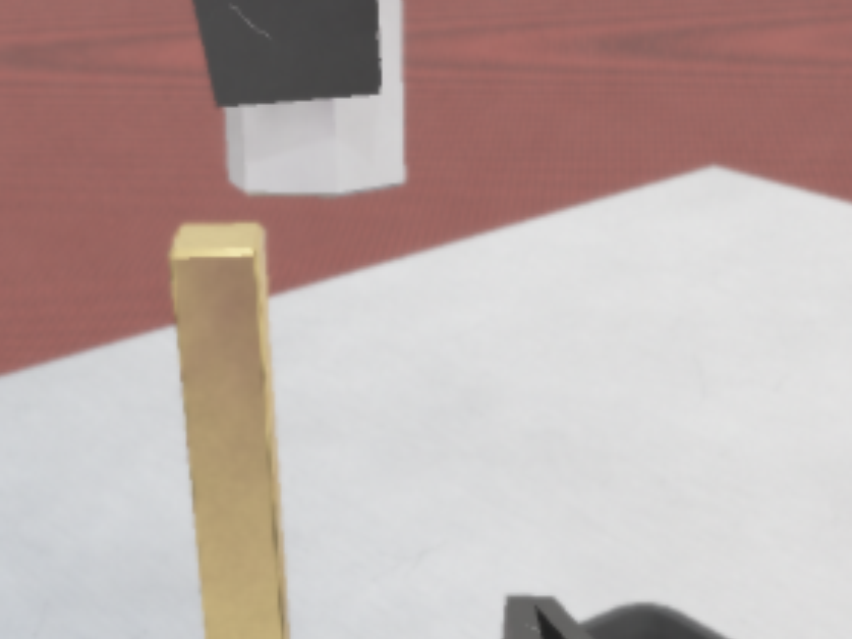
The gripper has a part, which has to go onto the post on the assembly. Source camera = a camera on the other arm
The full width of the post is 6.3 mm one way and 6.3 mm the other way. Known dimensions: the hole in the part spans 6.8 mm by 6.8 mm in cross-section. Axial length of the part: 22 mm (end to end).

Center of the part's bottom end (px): (315, 184)
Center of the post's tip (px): (216, 236)
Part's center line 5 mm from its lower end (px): (312, 112)
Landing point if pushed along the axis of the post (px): (317, 228)

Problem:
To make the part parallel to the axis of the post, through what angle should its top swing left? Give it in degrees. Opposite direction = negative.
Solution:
1.1

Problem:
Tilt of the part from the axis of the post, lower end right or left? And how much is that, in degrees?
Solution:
Left, 1.1°

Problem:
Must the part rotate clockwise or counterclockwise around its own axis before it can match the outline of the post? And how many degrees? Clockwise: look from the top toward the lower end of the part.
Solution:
Clockwise, 15.5°

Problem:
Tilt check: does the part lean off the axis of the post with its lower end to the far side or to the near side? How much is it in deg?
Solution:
Near side, 8.7°

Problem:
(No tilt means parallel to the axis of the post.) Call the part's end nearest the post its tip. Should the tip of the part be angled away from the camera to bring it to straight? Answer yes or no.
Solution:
yes
